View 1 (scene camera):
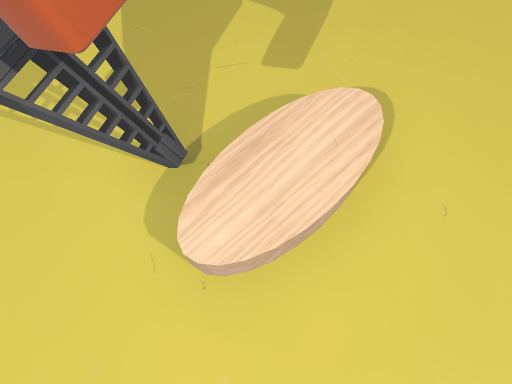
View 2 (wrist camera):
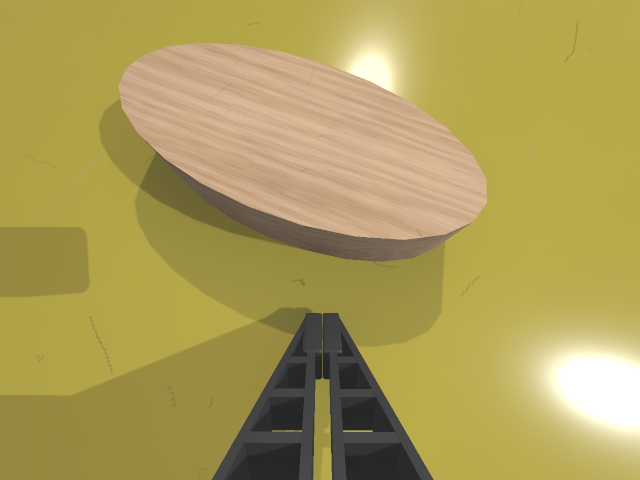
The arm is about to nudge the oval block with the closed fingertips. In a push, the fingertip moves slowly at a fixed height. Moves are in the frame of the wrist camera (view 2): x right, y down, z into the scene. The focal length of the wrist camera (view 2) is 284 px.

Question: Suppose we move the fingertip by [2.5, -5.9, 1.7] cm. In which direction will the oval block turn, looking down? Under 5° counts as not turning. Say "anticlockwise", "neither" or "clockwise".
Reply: anticlockwise
